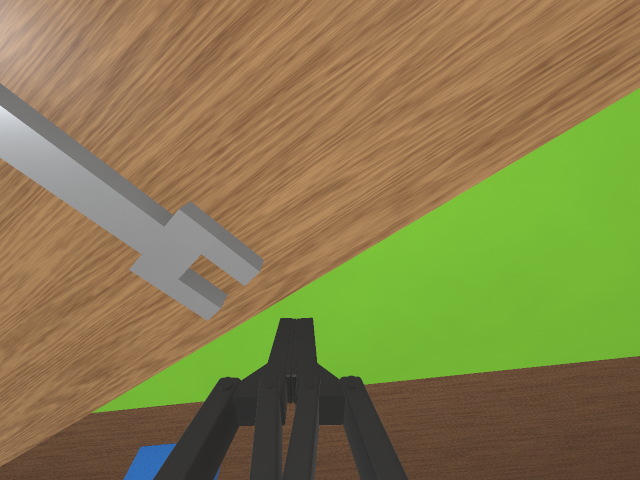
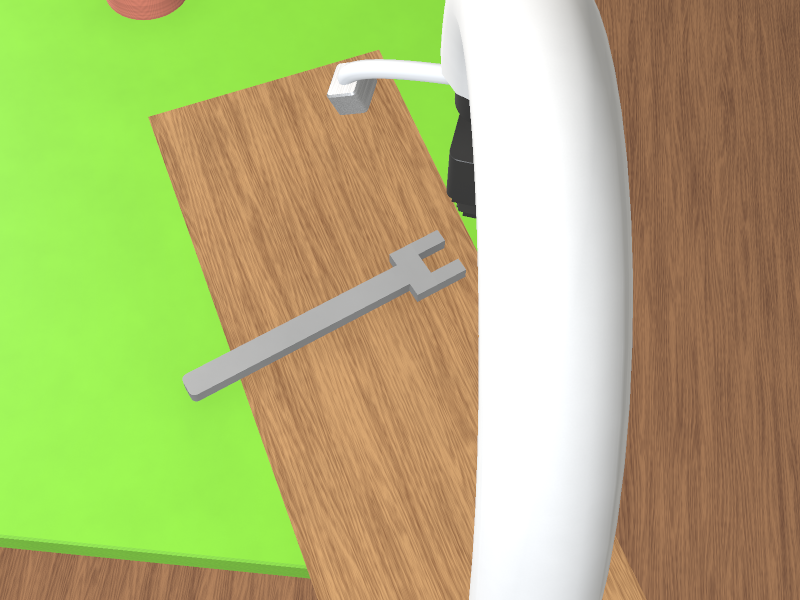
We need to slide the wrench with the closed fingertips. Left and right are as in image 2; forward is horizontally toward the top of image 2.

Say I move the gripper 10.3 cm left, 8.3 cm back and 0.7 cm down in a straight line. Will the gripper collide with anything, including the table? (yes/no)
no
